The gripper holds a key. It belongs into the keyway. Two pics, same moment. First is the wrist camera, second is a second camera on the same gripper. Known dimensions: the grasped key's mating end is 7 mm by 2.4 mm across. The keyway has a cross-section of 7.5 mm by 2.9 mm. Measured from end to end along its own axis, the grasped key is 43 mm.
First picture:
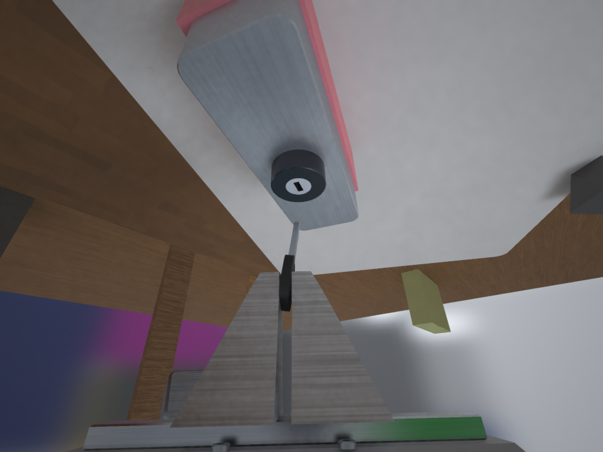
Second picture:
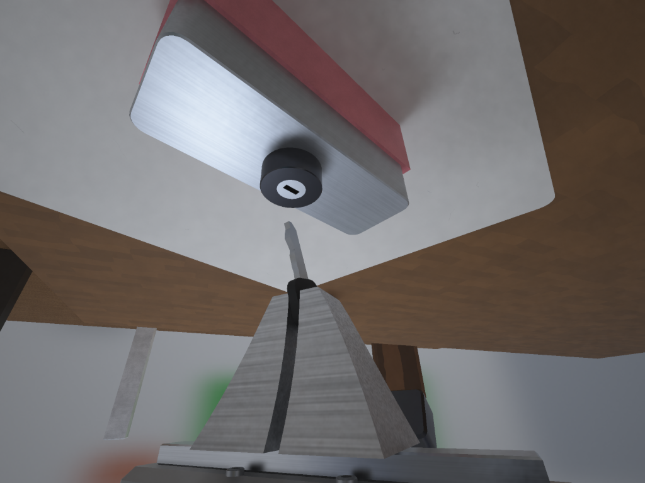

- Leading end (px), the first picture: (297, 223)
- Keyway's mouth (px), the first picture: (298, 186)
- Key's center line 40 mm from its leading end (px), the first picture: (285, 296)
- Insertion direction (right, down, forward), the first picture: [-0.02, -0.86, 0.51]
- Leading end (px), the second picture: (287, 222)
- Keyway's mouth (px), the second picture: (291, 189)
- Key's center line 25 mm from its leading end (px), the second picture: (301, 281)
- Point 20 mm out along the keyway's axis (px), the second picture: (289, 226)
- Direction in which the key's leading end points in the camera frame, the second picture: [-0.25, -0.91, 0.34]
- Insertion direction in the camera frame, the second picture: [-0.02, -0.86, 0.51]
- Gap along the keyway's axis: 20.0 mm
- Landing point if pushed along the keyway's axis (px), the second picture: (289, 185)
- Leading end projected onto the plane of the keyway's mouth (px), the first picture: (297, 189)
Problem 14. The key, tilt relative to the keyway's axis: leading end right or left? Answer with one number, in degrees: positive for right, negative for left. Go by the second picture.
-15
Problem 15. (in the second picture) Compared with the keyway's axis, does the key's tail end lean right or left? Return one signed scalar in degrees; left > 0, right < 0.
-15
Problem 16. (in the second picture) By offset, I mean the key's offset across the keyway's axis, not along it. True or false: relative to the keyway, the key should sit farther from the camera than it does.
True
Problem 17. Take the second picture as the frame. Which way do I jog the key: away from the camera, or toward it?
away
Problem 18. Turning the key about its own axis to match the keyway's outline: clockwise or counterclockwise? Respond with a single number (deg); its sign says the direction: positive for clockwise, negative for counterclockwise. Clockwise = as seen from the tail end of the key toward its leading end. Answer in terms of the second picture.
-19
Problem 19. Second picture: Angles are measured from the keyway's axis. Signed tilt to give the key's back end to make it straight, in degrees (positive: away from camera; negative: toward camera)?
-8°
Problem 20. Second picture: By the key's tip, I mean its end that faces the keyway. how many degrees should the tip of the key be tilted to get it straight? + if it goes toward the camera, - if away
-8°
